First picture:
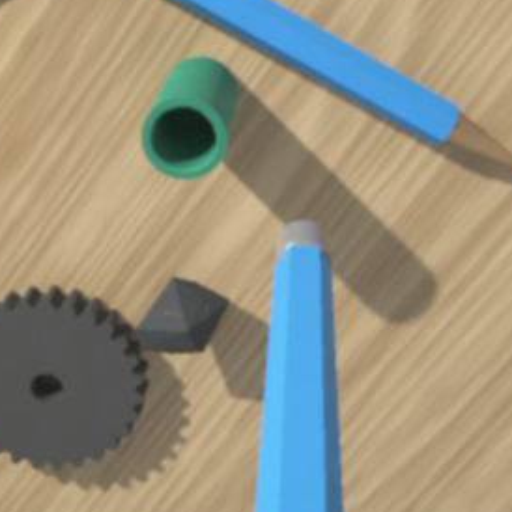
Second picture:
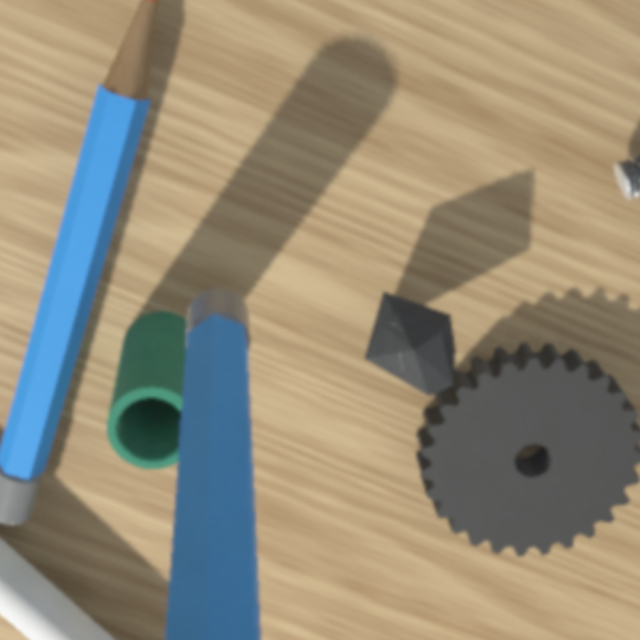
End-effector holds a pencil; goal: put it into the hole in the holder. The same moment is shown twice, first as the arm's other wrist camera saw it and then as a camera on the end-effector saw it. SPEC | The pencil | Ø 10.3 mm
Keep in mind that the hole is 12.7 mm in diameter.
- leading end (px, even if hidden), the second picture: (218, 315)
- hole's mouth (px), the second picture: (152, 429)

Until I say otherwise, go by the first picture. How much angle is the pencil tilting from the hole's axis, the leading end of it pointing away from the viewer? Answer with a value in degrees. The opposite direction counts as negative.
0

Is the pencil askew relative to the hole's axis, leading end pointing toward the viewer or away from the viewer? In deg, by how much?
0°

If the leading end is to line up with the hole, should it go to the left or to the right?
left
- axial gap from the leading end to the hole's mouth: 10.3 mm
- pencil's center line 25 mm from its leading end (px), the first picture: (302, 299)
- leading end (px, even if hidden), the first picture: (303, 243)
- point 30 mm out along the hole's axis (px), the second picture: (141, 516)

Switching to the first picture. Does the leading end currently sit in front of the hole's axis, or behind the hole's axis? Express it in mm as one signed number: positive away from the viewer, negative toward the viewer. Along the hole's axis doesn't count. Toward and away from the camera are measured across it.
13.4
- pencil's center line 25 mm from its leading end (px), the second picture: (217, 378)
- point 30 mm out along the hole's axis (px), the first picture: (164, 190)
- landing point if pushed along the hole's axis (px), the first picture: (303, 224)
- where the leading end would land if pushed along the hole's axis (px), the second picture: (218, 293)
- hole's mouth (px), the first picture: (184, 139)

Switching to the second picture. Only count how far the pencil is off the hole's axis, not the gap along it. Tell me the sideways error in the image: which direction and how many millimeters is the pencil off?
Right, 10.0 mm

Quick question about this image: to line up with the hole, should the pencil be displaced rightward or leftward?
It should be displaced leftward.
